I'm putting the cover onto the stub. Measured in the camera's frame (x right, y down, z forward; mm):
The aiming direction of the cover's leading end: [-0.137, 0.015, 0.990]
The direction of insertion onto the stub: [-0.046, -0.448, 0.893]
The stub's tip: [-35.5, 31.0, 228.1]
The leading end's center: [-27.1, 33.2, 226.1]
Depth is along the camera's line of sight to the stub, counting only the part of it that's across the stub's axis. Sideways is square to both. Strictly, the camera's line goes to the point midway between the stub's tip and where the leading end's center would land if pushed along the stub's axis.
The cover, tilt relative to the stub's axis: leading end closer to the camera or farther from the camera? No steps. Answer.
Farther
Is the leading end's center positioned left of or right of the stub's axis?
Right
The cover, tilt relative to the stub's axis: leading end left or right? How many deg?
Left, 1°
